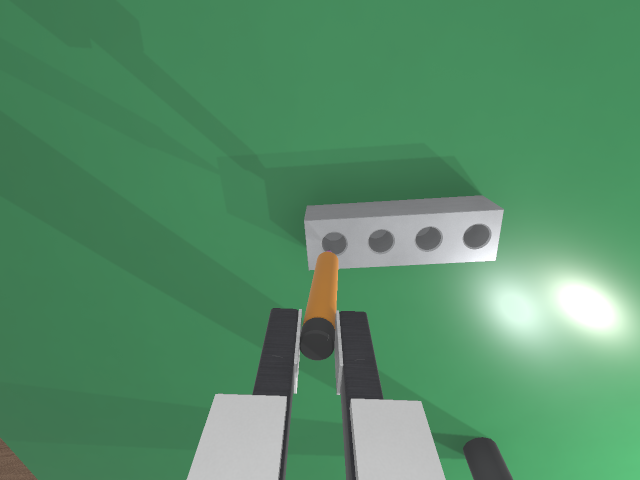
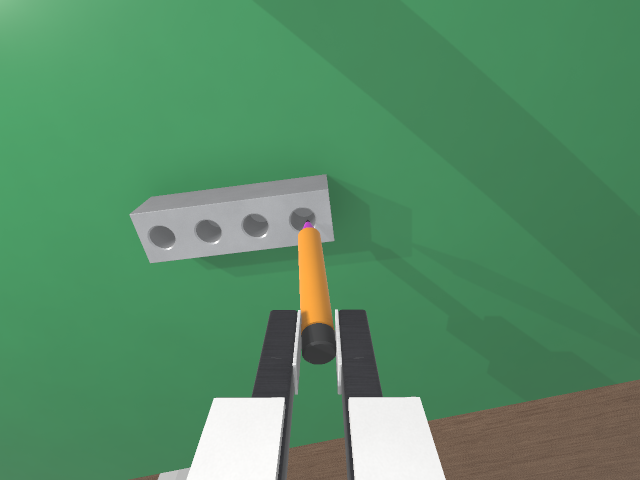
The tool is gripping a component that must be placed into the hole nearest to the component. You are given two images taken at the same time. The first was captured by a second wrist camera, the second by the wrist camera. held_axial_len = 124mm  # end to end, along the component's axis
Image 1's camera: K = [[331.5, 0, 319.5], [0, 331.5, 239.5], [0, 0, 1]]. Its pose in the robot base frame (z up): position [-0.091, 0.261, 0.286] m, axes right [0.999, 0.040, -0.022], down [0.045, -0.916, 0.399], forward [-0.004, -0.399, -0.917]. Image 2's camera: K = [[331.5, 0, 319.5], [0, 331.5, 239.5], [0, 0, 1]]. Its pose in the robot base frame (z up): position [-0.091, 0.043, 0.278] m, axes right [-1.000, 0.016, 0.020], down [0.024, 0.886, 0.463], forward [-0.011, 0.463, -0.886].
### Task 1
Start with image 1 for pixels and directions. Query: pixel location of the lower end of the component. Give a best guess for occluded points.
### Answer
(329, 250)

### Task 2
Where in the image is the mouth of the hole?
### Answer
(334, 244)

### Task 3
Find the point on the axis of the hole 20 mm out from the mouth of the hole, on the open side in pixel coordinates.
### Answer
(334, 255)

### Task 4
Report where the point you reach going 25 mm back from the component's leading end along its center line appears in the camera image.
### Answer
(327, 262)

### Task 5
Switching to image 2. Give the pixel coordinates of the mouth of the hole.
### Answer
(303, 220)

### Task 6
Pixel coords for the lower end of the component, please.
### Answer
(307, 220)

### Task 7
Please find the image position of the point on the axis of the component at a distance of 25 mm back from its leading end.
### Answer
(309, 237)

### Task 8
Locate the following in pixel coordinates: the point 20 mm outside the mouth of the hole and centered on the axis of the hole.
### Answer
(302, 231)

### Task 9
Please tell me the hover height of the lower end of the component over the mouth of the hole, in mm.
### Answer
6.5 mm

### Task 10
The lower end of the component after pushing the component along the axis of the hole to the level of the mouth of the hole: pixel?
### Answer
(307, 217)

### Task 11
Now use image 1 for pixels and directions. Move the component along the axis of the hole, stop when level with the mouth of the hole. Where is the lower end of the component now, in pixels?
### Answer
(329, 247)

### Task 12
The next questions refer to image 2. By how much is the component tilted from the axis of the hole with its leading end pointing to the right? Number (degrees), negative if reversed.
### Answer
-3

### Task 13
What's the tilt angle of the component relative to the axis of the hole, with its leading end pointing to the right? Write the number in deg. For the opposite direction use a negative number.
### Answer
-3

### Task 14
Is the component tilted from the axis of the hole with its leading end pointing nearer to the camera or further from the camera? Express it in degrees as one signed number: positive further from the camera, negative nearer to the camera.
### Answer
-5

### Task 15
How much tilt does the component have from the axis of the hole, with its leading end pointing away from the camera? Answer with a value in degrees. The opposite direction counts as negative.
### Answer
-5

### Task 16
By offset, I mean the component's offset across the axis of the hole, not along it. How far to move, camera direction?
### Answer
3.1 mm away from the camera.
